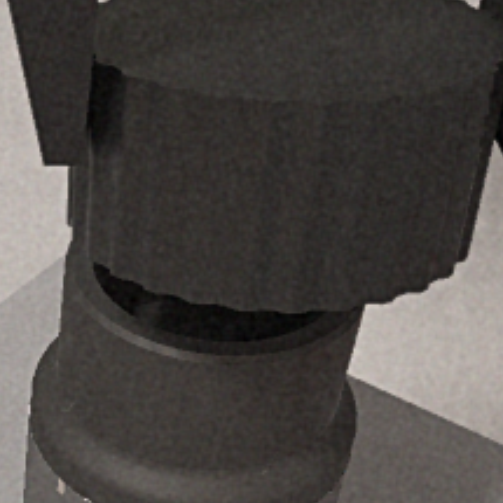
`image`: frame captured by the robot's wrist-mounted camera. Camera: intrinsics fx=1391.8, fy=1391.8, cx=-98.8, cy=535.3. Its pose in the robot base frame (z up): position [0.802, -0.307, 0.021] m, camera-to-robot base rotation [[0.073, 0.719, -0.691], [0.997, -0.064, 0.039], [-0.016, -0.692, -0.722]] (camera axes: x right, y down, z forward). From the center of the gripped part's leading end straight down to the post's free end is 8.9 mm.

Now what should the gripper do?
Tilt the gripped part's back end 4° right and 9° to the near side, pivoting on its lower end. Move the gripped part 3.6 mm left and 5.4 mm to the far side. Then guide it straight on.

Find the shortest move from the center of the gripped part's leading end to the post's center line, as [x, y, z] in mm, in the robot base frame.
[-6.3, -1.5, 0.0]

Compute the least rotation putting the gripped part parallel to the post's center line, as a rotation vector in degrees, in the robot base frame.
[-1, 10, 0]

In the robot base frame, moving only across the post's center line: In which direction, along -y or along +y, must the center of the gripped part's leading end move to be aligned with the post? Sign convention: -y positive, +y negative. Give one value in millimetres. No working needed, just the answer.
1.5
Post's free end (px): (215,265)
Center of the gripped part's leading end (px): (263,221)
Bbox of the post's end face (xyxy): [71, 186, 362, 355]
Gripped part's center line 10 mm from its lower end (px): (277,110)
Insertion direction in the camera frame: [0.02, 0.69, 0.72]
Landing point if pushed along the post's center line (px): (247,303)
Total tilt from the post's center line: 10°
